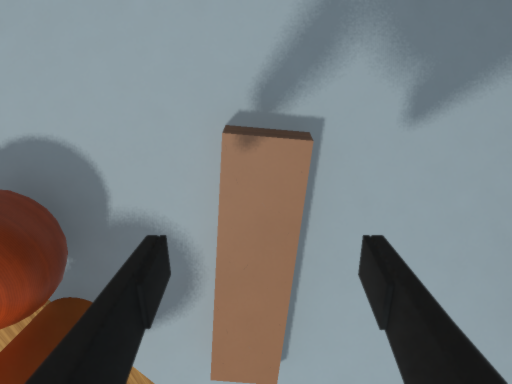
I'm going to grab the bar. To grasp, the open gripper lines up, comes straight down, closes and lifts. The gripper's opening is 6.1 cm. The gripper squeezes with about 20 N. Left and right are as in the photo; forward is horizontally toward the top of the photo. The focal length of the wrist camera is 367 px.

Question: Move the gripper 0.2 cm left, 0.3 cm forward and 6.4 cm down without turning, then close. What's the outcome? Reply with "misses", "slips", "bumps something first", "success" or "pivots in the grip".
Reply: success

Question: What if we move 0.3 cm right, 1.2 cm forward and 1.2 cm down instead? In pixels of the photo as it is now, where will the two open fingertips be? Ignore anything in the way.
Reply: (181, 205) and (362, 205)

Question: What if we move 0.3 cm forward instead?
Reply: (168, 246) and (361, 246)

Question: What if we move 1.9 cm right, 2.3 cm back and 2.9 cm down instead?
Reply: (237, 262) and (384, 262)

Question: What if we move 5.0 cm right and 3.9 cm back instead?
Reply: (316, 347) and (487, 349)

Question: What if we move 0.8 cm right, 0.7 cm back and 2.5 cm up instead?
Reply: (180, 328) and (411, 330)
